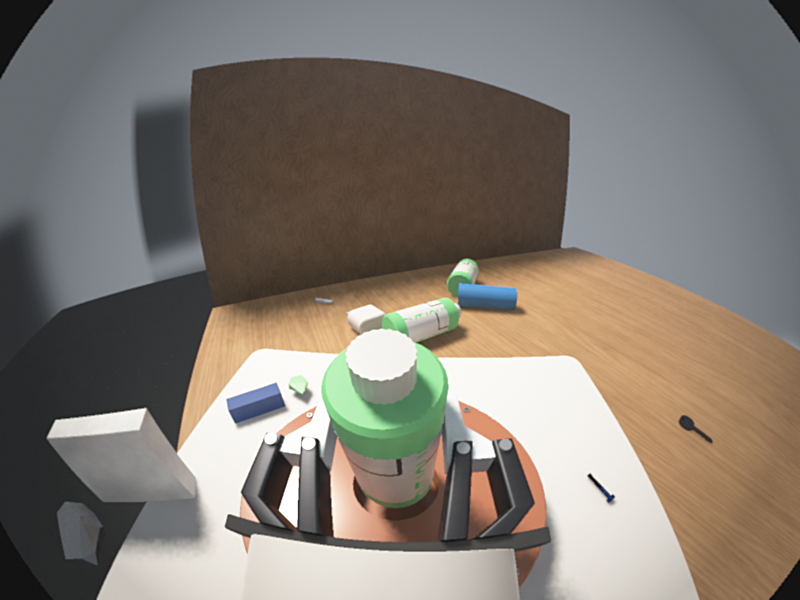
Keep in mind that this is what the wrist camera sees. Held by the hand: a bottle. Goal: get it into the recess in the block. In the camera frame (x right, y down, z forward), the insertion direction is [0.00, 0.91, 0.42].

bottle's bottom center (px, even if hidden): (395, 474)
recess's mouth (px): (395, 482)
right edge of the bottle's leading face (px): (429, 471)
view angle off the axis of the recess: 30°
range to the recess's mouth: 18.3 cm
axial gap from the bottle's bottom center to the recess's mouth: 6.8 mm
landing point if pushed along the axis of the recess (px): (395, 479)
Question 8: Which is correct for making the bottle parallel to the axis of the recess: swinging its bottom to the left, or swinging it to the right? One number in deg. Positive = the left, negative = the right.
1
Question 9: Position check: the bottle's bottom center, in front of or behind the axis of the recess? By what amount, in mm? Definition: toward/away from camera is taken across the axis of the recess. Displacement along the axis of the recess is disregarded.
2.0 mm behind
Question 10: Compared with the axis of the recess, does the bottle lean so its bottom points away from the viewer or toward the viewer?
away
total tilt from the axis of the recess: 11°
